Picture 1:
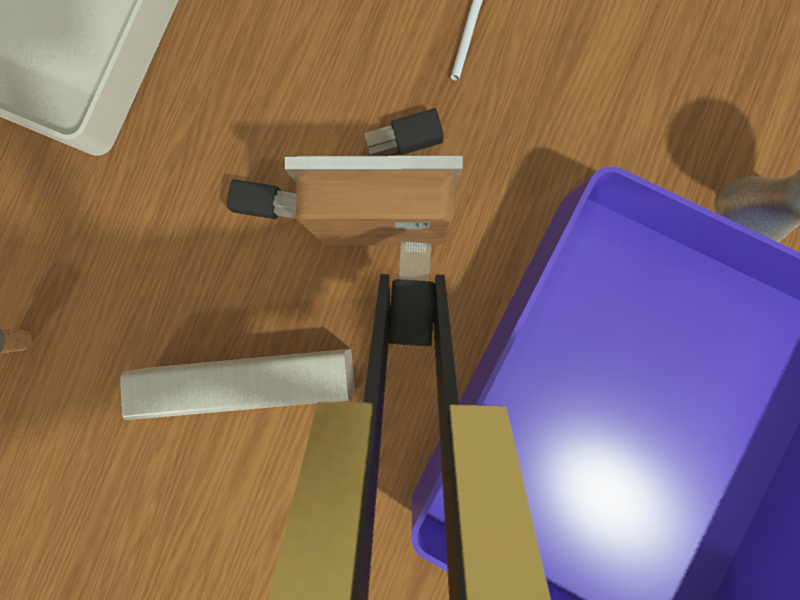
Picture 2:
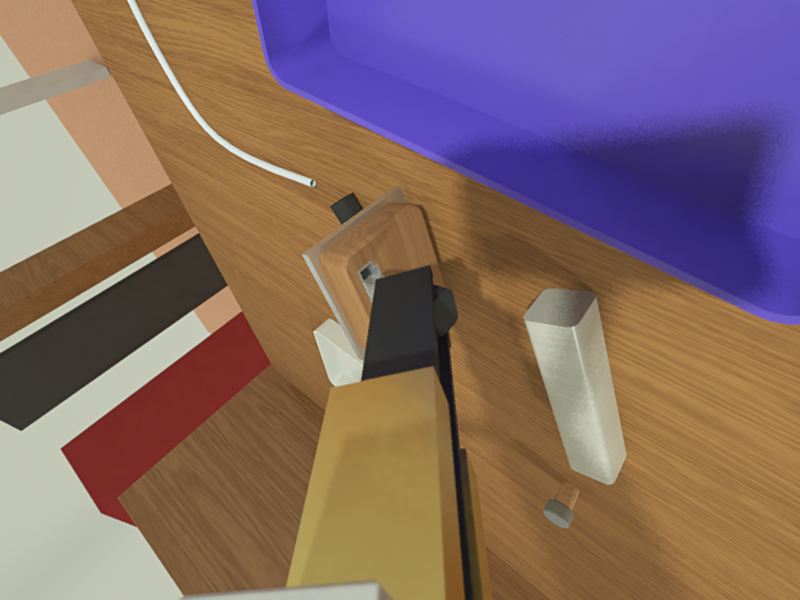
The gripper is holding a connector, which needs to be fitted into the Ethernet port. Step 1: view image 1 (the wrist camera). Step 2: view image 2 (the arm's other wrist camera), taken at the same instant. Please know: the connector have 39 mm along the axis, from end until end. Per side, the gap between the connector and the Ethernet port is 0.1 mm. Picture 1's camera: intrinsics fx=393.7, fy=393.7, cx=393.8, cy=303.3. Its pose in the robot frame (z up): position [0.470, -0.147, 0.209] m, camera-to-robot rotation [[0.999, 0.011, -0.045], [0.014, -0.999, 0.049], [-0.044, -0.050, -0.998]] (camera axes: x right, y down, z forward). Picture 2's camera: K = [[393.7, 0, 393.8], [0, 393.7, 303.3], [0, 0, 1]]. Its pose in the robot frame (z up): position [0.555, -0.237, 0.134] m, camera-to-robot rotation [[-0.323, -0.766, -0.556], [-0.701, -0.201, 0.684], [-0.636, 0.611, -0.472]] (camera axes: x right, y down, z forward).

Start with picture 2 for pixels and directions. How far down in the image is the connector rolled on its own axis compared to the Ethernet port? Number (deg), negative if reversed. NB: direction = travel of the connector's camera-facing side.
0

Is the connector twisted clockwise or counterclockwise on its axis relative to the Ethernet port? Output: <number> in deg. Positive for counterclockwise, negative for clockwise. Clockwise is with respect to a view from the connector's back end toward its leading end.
0

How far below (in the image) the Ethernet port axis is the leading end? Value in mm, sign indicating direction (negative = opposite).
3.7

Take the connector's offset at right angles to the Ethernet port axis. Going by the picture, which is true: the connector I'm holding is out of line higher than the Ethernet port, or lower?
lower

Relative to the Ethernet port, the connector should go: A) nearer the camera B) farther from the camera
B

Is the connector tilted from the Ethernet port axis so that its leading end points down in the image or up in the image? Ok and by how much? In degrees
3 degrees up

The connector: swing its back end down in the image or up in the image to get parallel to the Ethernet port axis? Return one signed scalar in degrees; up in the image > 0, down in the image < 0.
3
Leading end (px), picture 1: [416, 243]
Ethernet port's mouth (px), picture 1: [412, 225]
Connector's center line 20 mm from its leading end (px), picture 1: [413, 294]
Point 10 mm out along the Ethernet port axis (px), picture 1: [412, 249]
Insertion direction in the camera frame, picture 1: [0.01, -1.00, 0.05]
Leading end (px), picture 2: [372, 288]
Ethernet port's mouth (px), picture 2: [370, 278]
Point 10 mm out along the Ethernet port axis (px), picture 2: [385, 282]
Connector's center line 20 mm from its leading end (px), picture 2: [406, 299]
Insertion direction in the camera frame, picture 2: [-0.70, -0.20, 0.68]
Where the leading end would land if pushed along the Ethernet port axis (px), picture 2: [358, 284]
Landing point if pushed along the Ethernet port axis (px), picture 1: [416, 221]

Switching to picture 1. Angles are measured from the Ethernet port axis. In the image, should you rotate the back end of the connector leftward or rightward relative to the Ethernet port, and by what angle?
Rightward, 3°

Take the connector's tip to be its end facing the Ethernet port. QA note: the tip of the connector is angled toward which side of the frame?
Right
